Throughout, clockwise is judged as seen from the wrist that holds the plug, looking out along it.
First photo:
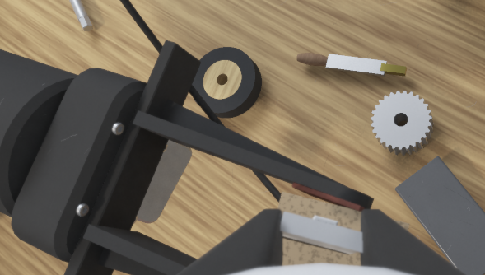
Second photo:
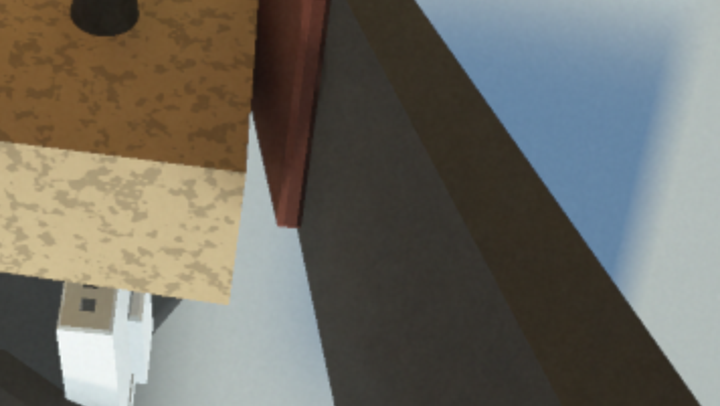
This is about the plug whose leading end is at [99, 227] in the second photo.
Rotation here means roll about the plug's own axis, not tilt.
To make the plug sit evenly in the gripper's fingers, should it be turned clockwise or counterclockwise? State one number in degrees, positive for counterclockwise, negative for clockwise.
14
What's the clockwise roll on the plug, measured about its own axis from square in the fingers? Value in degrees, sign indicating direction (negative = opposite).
14
